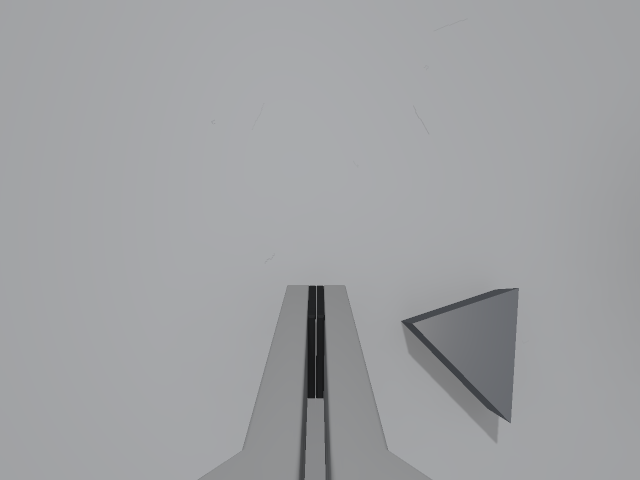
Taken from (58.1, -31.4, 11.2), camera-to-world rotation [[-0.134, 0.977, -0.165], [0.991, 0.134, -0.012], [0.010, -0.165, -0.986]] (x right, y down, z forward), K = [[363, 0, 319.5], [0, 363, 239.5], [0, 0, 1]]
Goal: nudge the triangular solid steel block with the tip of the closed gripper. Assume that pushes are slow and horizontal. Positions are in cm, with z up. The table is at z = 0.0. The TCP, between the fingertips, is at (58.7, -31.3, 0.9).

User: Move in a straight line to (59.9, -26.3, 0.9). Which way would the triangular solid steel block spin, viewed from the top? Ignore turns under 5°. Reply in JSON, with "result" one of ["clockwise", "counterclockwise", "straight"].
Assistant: {"result": "counterclockwise"}

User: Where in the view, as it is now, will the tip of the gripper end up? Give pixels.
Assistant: (493, 394)

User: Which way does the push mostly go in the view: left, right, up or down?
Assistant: right

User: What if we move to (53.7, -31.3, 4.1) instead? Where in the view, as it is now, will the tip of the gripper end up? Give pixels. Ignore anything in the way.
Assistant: (348, 91)

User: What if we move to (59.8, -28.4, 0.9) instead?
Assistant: (415, 377)
